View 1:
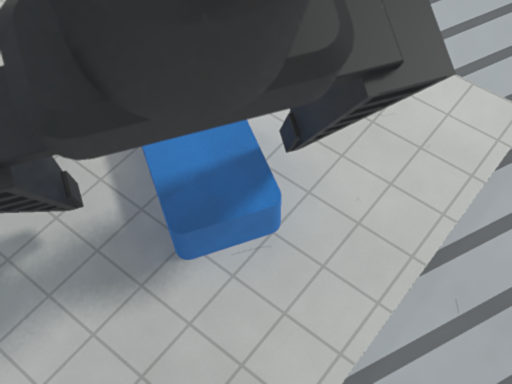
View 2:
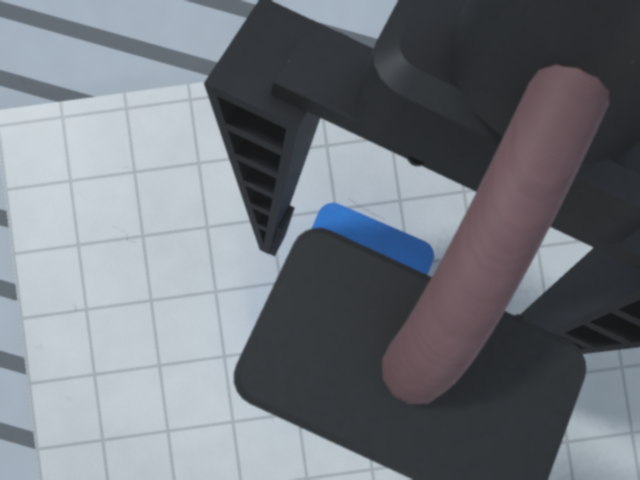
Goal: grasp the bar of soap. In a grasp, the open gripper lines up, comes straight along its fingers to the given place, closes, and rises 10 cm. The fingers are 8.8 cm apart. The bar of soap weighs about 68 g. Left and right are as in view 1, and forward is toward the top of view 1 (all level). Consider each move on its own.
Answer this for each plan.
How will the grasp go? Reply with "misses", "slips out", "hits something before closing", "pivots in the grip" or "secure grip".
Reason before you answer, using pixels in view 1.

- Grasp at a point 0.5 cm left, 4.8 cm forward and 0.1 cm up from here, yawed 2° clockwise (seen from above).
Open fingertips: (87, 105) and (271, 66)
Their height above the table: 3.2 cm
Way in: clear.
Between the pads: nothing. They close 0.8 cm short of it.
Answer: misses

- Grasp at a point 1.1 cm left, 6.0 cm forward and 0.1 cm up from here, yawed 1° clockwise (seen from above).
Open fingertips: (79, 87) and (257, 46)
Their height above the table: 3.2 cm
Way in: clear.
Between the pads: nothing. They close 1.6 cm to the side of it.
Answer: misses

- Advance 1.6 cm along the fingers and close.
Open fingertips: (87, 201) and (276, 151)
Their height above the table: 1.6 cm
Way in: clear.
The fingers overlap it by 0.9 cm from their tips.
Width at the pads: 5.0 cm
Once gripped, the pads press on it head-on.
Weight: about 68 g
Center of mass: (205, 166)
The pads can hold that.
Answer: secure grip

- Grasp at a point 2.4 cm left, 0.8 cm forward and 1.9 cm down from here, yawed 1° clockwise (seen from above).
Open fingertips: (40, 203) and (230, 155)
Their height above the table: 1.2 cm
Way in: a finger hits the bar of soap at (246, 155).
Answer: hits something before closing

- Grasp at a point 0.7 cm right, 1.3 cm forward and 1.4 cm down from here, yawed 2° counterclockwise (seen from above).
Open fingertips: (111, 191) and (295, 136)
Their height above the table: 1.7 cm
Way in: clear.
The fingers overlap it by 0.9 cm from their tips.
Width at the pads: 4.9 cm
Once gripped, the pads press on it head-on.
Weight: about 68 g
Center of mass: (205, 166)
The pads can hold that.
Answer: secure grip
